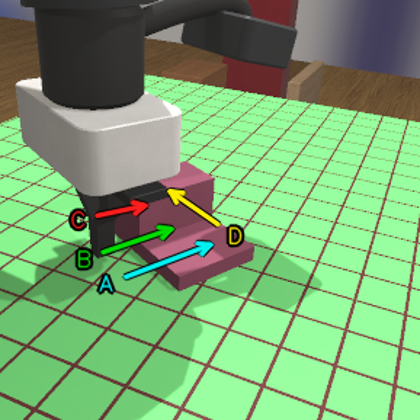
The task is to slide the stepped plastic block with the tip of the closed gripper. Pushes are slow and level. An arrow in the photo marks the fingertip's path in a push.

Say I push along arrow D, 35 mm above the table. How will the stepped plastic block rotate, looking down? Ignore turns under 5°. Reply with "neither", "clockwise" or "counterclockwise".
neither
